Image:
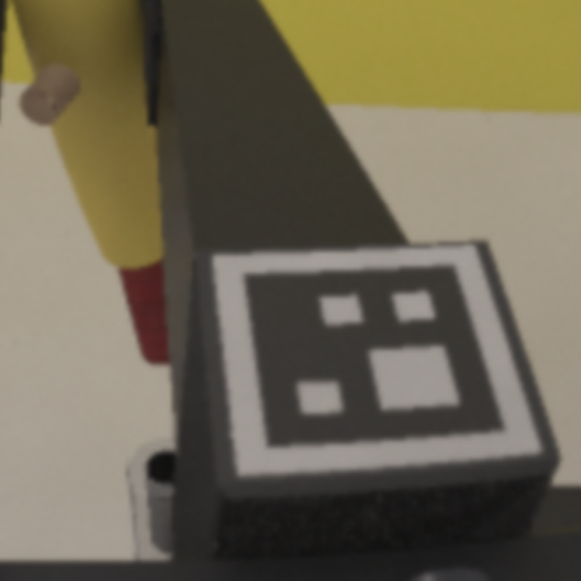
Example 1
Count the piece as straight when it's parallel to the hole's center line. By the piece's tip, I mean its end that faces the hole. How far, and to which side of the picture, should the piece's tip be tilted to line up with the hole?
8° to the left
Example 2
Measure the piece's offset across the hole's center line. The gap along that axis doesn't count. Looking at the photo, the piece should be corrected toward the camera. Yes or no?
No
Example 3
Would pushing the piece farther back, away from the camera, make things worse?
No
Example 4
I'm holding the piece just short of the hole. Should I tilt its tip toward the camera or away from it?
Away from the camera.
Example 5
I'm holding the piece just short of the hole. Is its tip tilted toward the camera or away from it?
Toward the camera.
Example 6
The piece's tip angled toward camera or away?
toward
